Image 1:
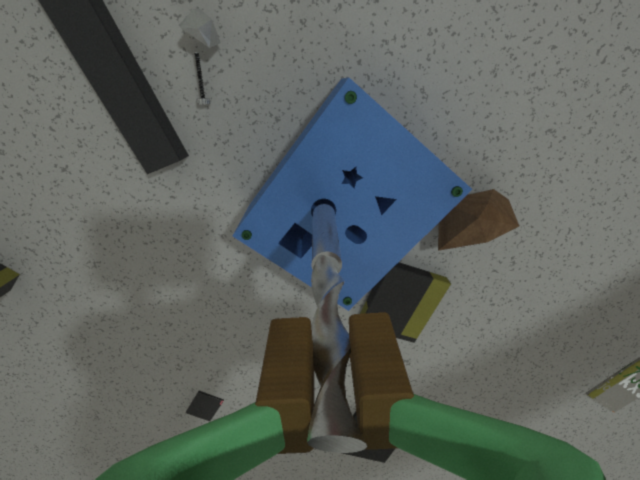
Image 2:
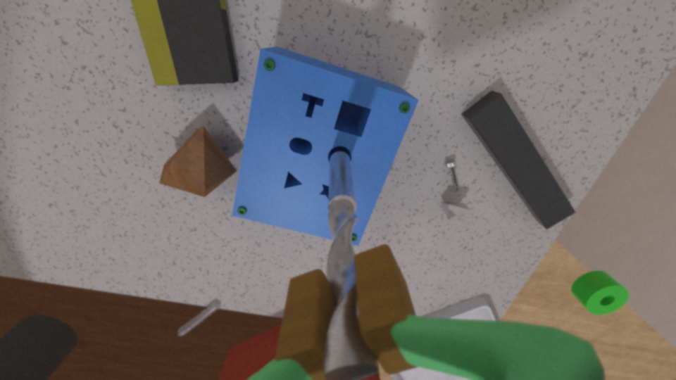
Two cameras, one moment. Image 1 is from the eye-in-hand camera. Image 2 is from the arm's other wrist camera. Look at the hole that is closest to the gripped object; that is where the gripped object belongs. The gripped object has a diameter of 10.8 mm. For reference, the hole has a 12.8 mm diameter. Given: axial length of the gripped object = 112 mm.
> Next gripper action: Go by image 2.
It's lined up and straight, so guide it straight in.
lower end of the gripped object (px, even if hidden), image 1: [323, 213]
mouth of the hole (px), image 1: [323, 210]
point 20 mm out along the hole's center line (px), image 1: [324, 226]
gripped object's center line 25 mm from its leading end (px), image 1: [325, 235]
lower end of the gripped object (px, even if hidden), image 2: [339, 160]
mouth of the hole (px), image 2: [339, 157]
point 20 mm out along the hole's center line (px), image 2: [340, 172]
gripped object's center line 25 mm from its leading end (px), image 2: [340, 180]
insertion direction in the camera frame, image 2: [-0.01, -0.45, 0.89]
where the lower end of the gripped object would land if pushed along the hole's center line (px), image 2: [339, 157]
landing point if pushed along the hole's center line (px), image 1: [323, 210]

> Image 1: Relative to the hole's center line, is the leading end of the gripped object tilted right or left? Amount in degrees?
0°
